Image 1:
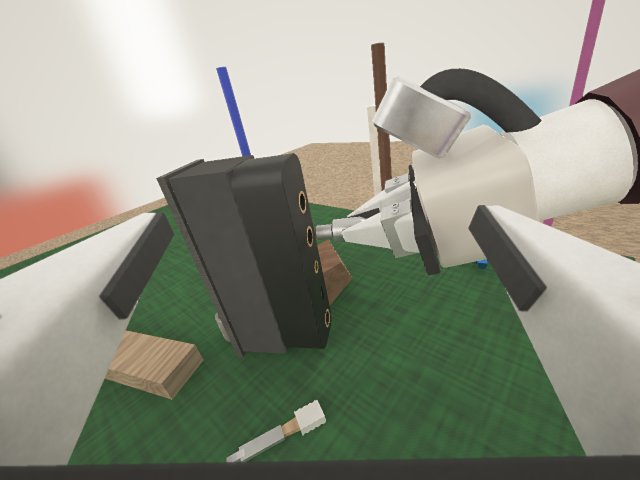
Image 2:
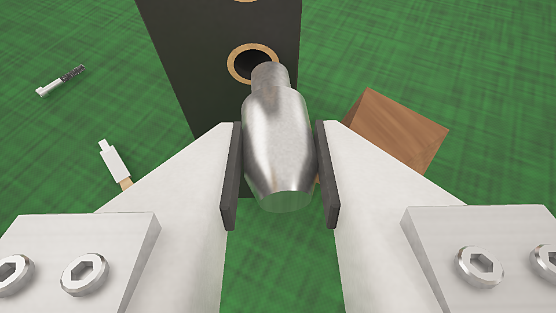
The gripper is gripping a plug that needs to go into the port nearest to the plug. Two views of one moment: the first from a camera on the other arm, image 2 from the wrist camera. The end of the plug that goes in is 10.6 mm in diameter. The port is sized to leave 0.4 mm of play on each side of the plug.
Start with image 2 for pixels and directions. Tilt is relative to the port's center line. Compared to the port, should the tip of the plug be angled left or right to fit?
Right.

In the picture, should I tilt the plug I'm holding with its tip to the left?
No

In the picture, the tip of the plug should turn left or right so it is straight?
right

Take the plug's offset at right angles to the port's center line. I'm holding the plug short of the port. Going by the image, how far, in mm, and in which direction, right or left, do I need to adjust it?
4.4 mm, left

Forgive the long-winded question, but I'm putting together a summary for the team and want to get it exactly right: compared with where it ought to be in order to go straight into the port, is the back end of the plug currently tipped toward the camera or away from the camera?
Toward

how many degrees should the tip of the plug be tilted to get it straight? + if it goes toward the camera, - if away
+2°
